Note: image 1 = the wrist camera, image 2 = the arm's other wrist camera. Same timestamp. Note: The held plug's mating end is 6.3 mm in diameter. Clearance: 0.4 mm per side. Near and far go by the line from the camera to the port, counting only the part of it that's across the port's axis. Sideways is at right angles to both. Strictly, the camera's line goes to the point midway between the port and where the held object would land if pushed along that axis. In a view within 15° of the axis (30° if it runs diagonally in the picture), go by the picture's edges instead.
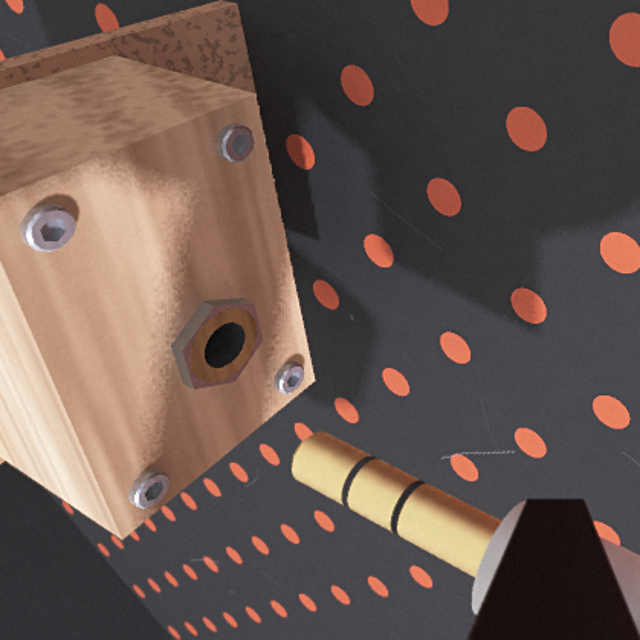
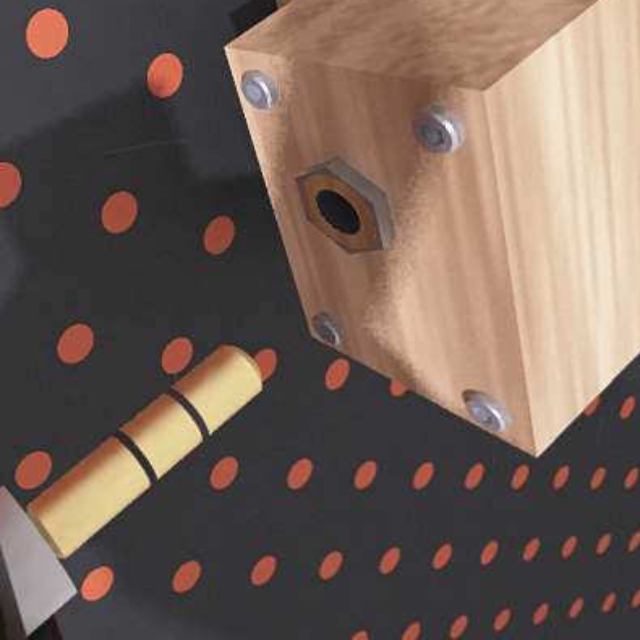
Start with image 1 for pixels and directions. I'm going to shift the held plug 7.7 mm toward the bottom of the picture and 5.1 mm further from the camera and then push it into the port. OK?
No. That move goes the wrong way. Shift the held plug 7.7 mm toward the top of the picture and 5.1 mm further from the camera. Then slide it straight in.

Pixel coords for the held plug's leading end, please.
[306, 452]

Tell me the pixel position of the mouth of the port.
[225, 345]

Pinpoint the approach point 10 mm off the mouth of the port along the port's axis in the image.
[272, 367]

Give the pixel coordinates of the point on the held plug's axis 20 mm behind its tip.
[432, 519]

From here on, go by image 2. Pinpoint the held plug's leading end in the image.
[246, 363]

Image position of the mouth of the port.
[337, 212]

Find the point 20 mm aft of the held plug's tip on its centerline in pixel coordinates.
[112, 476]

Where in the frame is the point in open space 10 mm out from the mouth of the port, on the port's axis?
[284, 254]

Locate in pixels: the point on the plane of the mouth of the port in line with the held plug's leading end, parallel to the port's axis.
[398, 235]

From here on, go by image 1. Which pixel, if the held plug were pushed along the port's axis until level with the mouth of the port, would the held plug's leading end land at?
[170, 381]

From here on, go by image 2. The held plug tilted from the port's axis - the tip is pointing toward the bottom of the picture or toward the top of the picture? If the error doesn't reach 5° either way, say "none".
none
